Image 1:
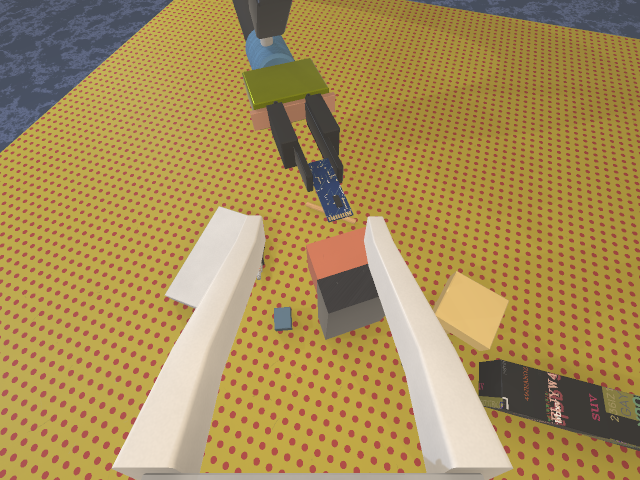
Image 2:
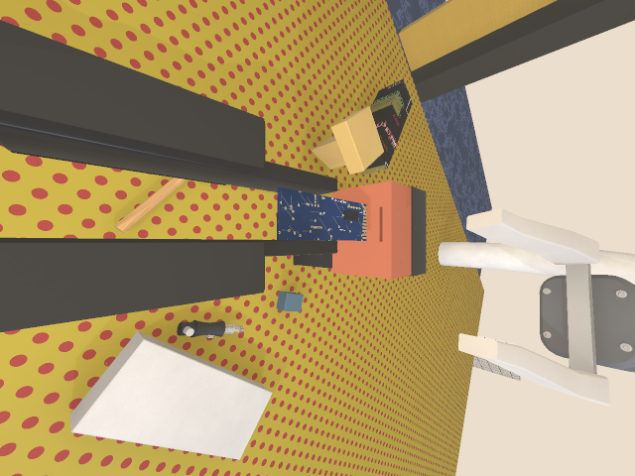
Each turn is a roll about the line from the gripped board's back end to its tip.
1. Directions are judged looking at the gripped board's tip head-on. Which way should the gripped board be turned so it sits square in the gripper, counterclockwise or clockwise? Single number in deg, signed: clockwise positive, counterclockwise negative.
0.0
